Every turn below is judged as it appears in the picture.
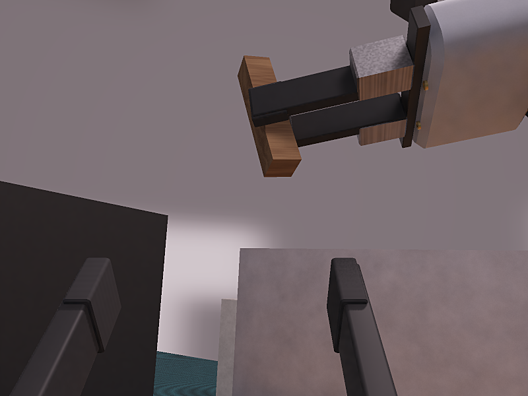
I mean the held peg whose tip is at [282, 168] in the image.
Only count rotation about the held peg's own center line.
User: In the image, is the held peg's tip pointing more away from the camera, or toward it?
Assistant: Toward
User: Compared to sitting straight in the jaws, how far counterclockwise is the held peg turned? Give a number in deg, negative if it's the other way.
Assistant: -29.7
